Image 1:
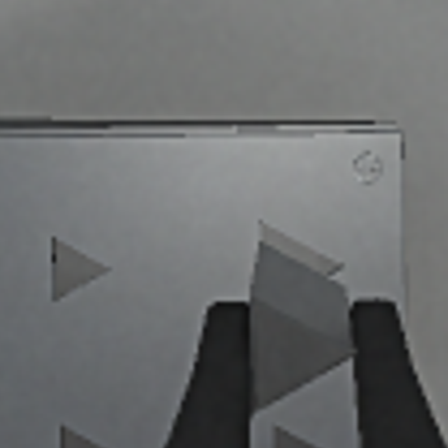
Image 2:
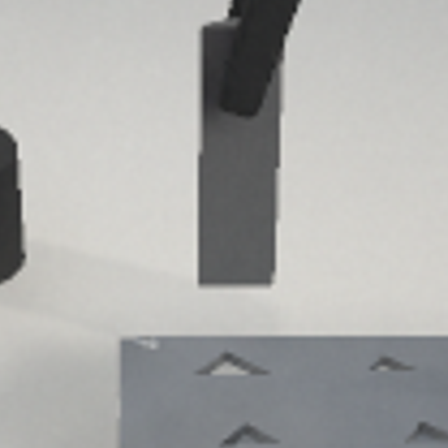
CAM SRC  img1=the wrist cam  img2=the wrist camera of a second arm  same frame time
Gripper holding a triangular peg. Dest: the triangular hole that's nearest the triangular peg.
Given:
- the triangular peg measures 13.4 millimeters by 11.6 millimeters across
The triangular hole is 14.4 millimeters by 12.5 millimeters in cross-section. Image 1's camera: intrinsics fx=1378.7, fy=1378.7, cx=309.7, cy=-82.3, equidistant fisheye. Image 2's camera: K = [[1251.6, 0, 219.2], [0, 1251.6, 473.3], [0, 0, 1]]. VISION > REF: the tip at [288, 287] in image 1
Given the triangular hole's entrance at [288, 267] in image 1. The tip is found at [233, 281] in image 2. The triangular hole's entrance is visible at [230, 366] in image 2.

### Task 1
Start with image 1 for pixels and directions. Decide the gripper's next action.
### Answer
It's lined up and straight, so push it straight in.
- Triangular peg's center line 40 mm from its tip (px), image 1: [287, 349]
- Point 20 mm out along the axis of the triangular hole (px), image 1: [288, 291]
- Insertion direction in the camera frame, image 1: [-0.01, 0.09, 1.00]
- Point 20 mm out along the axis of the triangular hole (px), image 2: [233, 258]
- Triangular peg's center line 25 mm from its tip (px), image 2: [237, 137]
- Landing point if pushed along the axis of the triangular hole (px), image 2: [231, 366]
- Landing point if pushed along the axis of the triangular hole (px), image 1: [289, 268]

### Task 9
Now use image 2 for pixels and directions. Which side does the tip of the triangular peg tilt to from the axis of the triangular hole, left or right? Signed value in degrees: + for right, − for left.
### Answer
0
